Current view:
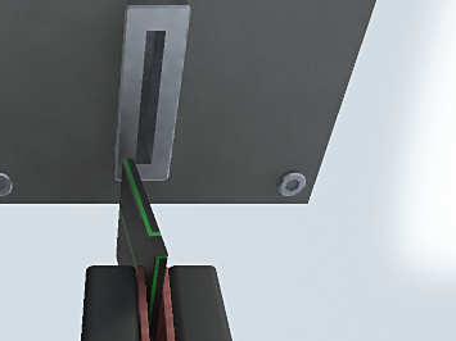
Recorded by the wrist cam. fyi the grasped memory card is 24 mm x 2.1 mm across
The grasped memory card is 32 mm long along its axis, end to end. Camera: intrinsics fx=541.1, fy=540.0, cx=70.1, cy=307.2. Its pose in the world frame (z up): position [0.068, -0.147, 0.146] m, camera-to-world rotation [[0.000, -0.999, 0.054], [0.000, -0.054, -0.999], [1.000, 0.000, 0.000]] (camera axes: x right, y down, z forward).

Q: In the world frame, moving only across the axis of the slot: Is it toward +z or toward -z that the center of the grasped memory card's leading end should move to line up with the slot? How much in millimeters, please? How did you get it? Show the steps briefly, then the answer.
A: Move to the right ≈ 8.9 mm, along [0.18, 0.18, 0.97]
Move further from the camera ≈ -20.1 mm, along [-0.68, -0.68, 0.25]
z: 8.9 × 0.97 + -20.1 × 0.25 = 3.6 mm
=> 3.6 mm +z
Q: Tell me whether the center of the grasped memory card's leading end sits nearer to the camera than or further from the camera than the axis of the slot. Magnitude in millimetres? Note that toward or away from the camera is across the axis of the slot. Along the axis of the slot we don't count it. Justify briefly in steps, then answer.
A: Leading end at [123, 210], slot at [149, 102]
Gap along the axis ≈ 3.0 mm
Pushed straight in, it lands at [122, 202]
Its miss has a component of 90.8 px further from the camera
Scale that way ≈ 4.51 px/mm
Offset = 90.8 / 4.51 = 20.1 mm
=> 20.1 mm further
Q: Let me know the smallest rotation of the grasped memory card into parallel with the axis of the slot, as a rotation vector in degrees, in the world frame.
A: [-3, -3, 0]
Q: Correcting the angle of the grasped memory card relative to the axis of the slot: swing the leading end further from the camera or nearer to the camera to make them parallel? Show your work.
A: If it were straight, the grasped memory card would be seen about 32° from end-on
It's seen about 34° from end-on
Its back end leans 34 - 32 = 2° further from the camera, so its leading end points nearer to the camera
=> further
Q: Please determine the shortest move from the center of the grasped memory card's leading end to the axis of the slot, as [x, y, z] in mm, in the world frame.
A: [15.4, 15.4, 3.6]
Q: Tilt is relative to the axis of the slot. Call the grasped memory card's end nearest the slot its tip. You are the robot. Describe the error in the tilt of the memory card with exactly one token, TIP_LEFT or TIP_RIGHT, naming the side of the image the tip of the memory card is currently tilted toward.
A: TIP_LEFT
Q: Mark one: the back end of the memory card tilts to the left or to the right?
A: right
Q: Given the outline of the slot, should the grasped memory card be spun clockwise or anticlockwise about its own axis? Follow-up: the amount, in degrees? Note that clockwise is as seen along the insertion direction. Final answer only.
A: 0 degrees
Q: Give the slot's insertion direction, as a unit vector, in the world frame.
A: [0.71, -0.71, 0.00]
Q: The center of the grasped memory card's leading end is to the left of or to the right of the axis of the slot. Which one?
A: left
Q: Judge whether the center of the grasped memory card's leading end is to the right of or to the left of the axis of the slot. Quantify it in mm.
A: 8.9 mm left
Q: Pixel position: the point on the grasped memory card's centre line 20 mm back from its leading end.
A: [140, 268]
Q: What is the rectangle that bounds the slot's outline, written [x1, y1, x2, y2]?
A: [135, 30, 165, 164]
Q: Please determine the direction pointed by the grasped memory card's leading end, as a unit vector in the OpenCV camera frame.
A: [-0.09, -0.67, 0.74]
